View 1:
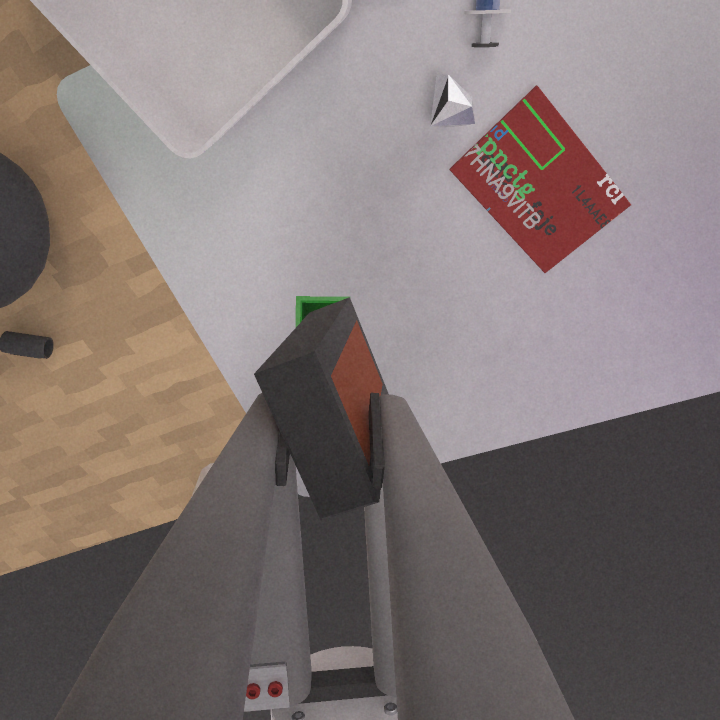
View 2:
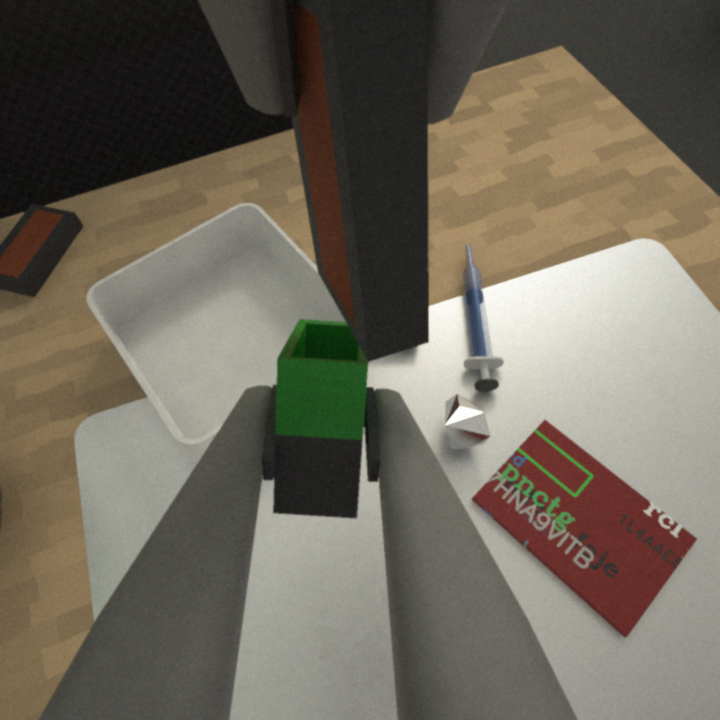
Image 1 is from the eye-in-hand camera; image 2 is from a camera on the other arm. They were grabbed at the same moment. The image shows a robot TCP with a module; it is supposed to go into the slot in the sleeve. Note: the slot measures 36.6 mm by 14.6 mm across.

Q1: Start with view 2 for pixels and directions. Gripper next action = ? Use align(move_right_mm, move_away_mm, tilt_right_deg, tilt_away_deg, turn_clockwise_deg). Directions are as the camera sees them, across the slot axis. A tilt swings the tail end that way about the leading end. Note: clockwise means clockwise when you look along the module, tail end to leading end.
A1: align(-9.1, 2.7, 9, 28, 21)

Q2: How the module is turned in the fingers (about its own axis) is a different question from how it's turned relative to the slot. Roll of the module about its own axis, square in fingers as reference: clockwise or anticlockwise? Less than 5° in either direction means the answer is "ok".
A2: anticlockwise

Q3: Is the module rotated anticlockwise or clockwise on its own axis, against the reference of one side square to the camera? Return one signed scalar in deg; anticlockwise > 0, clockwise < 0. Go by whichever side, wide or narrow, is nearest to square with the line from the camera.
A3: 17.5
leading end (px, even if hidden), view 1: (351, 355)
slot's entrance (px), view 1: (323, 353)
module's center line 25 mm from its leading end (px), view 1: (341, 379)
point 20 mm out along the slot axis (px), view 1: (322, 338)
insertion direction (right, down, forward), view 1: [-0.05, 0.22, 0.97]
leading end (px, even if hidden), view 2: (369, 307)
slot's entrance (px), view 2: (328, 338)
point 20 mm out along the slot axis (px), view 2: (333, 254)
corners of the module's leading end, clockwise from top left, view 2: (322, 276), (367, 263), (423, 344), (371, 361)
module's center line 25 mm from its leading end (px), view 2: (359, 211)
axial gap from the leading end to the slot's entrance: 8.6 mm
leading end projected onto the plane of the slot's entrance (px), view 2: (366, 343)
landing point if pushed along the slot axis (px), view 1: (350, 361)

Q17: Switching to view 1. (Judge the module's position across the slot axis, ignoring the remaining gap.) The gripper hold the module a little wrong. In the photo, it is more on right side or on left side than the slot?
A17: Right side

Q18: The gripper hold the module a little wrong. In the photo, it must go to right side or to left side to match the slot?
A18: Left side
